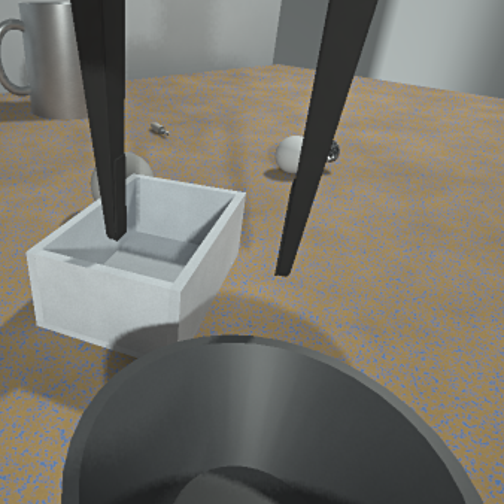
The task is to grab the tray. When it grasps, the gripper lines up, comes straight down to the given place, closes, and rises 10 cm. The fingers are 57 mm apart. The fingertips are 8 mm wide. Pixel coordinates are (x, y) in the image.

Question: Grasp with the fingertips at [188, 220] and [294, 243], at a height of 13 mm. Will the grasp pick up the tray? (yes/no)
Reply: no
